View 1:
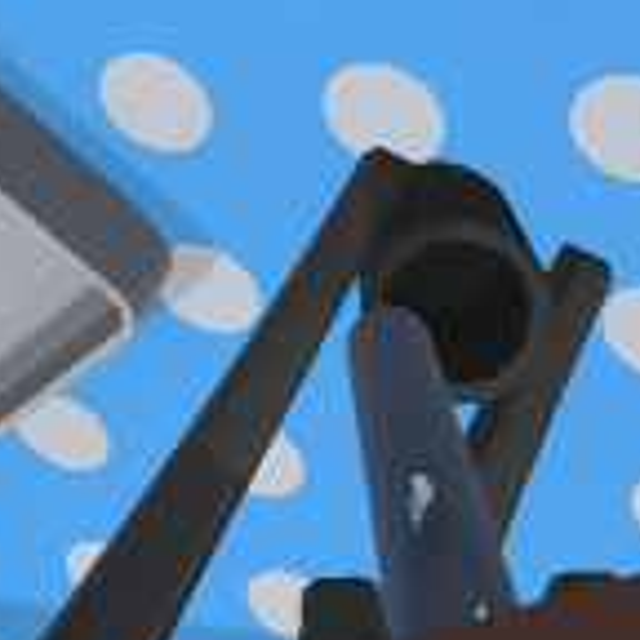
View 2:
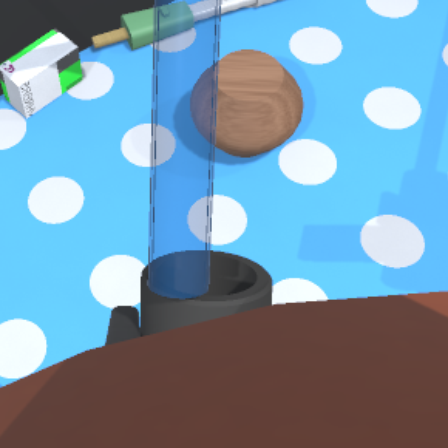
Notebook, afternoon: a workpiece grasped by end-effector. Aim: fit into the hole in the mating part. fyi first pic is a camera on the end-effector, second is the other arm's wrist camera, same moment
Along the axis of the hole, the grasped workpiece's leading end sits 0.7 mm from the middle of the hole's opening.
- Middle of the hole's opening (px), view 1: (457, 312)
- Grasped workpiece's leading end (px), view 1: (388, 347)
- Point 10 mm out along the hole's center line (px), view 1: (466, 340)
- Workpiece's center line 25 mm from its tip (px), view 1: (406, 424)
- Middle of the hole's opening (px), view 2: (206, 273)
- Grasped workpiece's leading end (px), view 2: (178, 285)
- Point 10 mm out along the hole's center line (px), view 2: (209, 186)
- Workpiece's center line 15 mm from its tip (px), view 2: (182, 144)
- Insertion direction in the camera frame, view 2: [0.01, 0.96, 0.29]
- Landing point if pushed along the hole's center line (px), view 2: (178, 292)
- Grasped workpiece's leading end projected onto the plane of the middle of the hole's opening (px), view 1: (387, 345)

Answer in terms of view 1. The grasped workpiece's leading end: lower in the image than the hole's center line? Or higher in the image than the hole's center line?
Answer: Lower

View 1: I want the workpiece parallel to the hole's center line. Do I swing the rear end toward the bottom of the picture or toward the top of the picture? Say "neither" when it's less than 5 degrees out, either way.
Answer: neither

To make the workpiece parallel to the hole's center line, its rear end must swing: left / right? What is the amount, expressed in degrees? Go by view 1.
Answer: 1 degree left

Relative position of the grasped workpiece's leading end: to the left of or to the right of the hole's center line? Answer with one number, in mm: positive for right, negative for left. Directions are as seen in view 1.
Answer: -5.1

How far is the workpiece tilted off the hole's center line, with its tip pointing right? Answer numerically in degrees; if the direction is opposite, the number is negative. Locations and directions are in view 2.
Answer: 0

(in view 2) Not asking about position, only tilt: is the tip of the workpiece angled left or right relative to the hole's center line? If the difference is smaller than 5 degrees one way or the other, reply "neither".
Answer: neither
